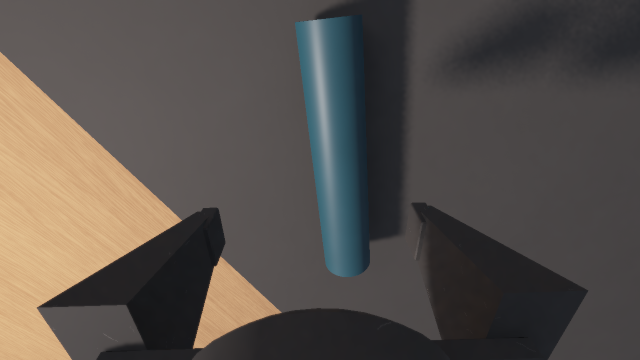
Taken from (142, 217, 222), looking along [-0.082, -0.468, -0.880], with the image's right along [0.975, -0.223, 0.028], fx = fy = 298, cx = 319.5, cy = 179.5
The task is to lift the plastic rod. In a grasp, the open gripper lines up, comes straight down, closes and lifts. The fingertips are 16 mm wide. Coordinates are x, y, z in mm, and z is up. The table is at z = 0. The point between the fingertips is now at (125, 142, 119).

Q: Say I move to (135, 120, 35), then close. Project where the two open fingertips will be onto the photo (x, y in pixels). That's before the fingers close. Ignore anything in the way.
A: (278, 175) and (389, 172)

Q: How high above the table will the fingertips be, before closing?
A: 35 mm

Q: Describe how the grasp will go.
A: It slips out of the fingers as they lift.
